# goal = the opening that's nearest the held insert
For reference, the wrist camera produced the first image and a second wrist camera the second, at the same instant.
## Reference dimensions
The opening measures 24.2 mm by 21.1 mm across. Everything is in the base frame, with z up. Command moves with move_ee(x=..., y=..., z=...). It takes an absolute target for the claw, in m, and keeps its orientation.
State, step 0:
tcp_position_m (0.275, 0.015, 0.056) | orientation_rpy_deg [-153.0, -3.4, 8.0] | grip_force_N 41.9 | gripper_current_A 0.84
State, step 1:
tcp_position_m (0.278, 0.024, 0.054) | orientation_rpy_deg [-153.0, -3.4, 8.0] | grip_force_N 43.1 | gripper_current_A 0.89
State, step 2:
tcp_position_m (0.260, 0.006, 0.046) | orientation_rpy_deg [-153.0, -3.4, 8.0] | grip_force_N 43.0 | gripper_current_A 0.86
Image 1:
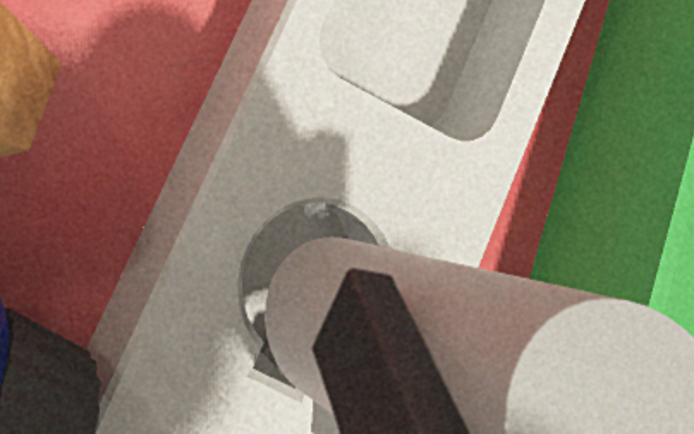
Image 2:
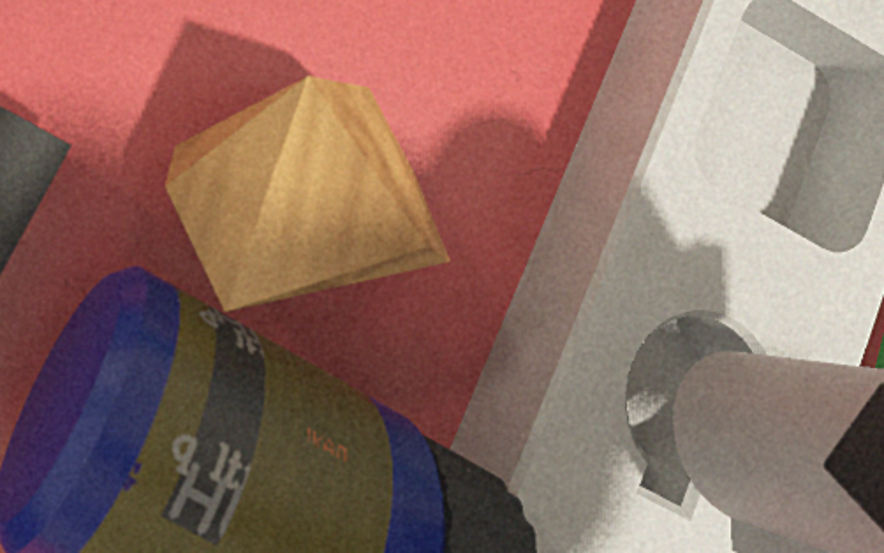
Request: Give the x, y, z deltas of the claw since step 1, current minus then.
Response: (-0.018, -0.018, -0.008)
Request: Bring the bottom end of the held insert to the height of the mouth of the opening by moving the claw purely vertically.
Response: move_ee(x=0.260, y=0.006, z=0.039)
